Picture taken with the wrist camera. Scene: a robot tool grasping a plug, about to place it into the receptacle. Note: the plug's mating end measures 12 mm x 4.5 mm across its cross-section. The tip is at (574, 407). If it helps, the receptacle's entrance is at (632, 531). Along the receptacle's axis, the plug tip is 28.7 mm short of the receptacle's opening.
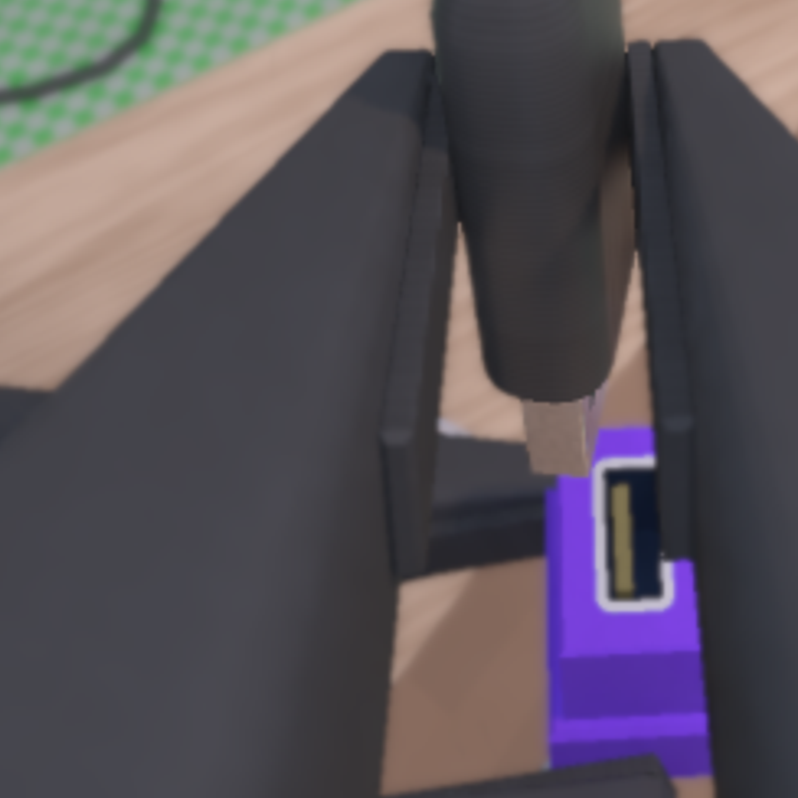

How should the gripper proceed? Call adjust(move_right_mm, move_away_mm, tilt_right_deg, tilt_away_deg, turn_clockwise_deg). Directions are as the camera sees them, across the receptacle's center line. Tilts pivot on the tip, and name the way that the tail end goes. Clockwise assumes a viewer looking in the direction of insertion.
adjust(4.5, 4.8, 2, -5, -11)
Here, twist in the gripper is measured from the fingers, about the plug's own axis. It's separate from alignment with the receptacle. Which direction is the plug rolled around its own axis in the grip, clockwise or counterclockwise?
clockwise
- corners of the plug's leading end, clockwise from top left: (560, 340), (616, 345), (589, 480), (529, 473)
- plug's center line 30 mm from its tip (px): (544, 121)
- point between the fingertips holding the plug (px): (546, 95)
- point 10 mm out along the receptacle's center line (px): (631, 473)
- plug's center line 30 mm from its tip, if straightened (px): (562, 151)
